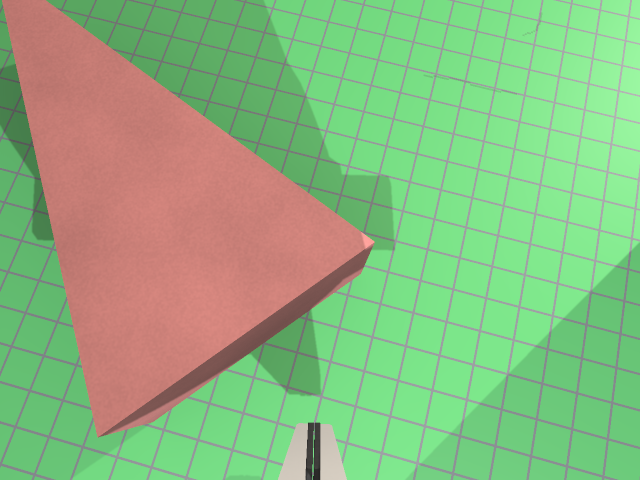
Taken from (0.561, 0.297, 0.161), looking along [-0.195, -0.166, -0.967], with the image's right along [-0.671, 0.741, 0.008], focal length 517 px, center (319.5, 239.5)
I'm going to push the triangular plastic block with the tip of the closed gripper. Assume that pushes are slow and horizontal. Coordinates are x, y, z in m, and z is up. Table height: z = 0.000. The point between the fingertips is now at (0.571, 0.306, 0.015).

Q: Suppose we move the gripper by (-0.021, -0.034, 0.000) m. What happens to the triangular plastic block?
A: It slides, and turns counterclockwise by about 5° (seen from above).

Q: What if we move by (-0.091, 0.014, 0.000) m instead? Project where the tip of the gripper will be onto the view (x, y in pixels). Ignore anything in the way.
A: (555, 221)

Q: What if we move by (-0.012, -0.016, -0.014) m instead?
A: (300, 357)

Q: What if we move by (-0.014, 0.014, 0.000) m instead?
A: (386, 425)
